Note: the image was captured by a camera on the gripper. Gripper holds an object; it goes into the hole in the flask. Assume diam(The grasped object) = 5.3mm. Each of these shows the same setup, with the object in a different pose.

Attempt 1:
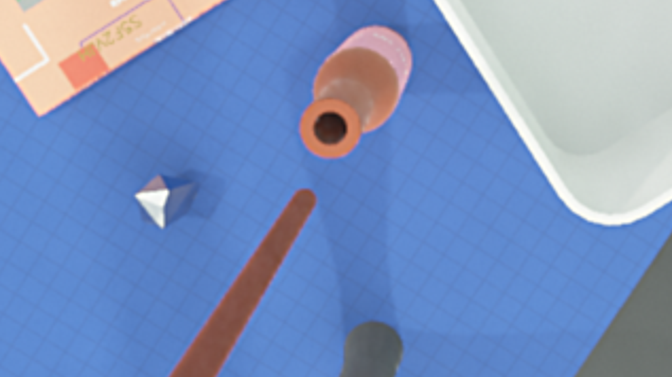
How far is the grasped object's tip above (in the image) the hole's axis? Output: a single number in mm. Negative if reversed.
-8
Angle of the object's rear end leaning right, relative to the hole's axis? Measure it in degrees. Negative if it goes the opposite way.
-1

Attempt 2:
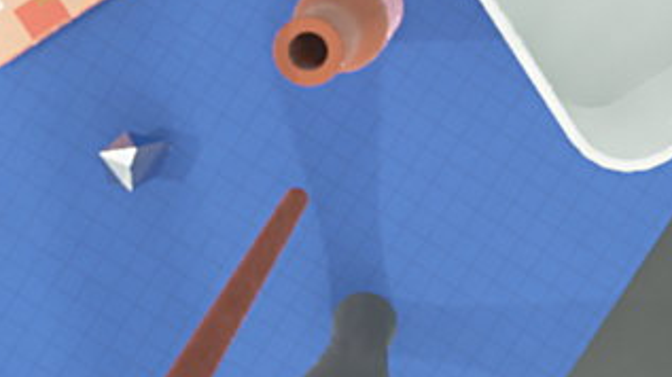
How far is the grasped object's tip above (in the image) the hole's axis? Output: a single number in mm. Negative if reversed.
-31
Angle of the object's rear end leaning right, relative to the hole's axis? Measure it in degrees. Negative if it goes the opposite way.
0

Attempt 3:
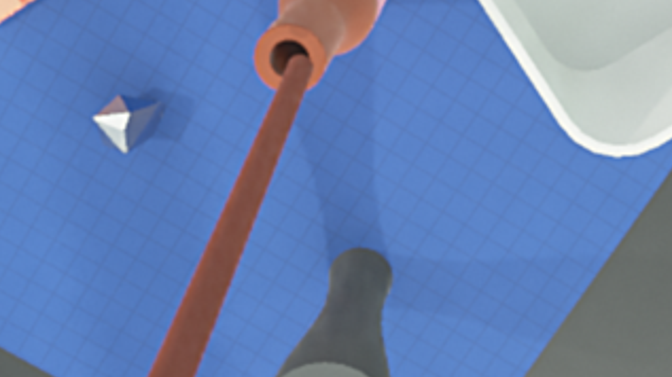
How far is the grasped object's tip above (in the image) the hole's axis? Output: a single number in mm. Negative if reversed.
0
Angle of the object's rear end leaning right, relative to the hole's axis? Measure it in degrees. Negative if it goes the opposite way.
-1
